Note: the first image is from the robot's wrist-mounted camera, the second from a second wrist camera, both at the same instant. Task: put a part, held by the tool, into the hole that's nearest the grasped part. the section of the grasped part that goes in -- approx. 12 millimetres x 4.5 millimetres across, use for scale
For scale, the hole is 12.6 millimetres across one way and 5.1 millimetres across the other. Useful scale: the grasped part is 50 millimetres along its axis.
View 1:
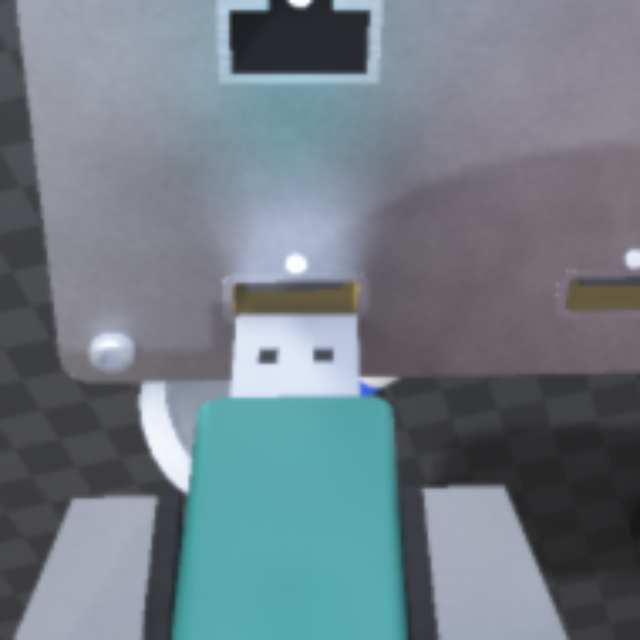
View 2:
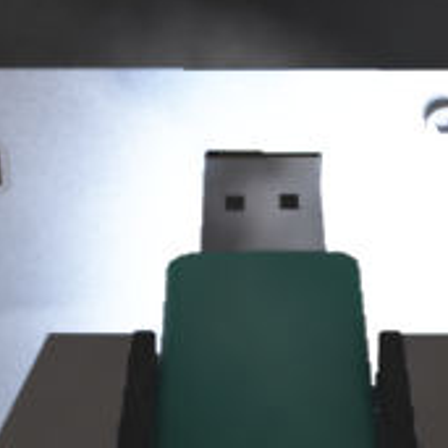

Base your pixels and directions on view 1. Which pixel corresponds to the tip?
[296, 331]
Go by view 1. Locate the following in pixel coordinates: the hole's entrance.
[295, 298]
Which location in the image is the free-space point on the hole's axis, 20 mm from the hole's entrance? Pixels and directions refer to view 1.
[295, 483]
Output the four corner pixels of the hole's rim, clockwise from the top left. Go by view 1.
[232, 282], [358, 280], [356, 314], [233, 316]
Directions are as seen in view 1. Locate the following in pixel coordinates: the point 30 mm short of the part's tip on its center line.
[291, 607]
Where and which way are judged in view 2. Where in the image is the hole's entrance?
[262, 169]
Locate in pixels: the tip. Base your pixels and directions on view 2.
[261, 171]
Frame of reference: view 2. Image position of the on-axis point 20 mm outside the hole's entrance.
[261, 327]
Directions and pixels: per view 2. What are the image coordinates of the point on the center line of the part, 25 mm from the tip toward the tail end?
[265, 417]
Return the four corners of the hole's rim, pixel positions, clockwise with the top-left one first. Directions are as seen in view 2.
[203, 149], [322, 150], [321, 188], [204, 187]
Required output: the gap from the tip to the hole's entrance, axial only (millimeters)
2 mm
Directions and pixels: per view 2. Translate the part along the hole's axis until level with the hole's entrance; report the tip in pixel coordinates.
[261, 154]
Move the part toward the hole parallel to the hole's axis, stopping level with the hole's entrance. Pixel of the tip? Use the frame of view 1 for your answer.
[296, 311]
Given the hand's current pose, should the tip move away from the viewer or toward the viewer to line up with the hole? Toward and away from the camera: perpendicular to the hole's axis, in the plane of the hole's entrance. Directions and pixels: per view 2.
away
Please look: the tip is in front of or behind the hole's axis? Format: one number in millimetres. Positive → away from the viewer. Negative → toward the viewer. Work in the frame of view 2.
-2
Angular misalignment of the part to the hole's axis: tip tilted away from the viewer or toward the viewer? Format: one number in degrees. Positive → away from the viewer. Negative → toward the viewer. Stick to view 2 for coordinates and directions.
-9
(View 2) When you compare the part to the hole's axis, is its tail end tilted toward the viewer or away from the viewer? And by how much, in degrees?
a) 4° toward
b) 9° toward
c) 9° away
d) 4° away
c
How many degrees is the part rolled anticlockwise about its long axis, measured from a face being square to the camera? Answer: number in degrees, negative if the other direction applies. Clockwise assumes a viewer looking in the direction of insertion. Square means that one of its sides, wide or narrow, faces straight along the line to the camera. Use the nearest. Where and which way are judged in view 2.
-1
